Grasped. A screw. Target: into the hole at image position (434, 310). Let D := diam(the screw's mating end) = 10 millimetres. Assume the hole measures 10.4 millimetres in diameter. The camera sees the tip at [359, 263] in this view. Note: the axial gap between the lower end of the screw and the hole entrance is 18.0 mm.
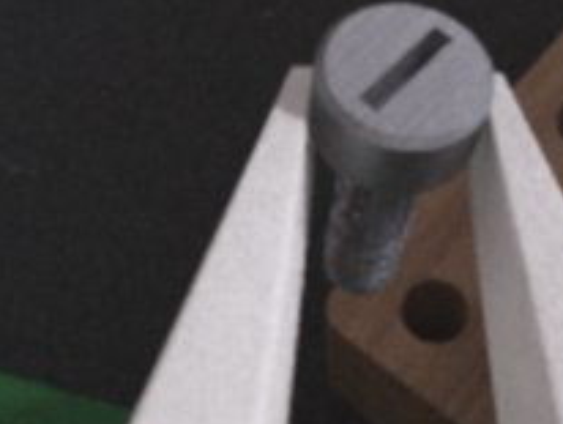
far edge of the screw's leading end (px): [363, 231]
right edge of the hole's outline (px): [468, 314]
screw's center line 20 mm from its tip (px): [377, 187]
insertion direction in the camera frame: [-0.08, 0.64, 0.76]
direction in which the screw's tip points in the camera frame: [-0.17, 0.63, 0.76]
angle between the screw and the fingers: 65°
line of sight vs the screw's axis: 27°
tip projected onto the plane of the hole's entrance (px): [356, 319]
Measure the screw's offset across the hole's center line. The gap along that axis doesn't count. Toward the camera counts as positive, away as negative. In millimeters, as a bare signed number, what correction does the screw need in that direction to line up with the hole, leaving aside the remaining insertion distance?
-3
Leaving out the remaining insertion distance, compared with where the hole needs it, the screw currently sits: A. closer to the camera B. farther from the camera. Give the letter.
A
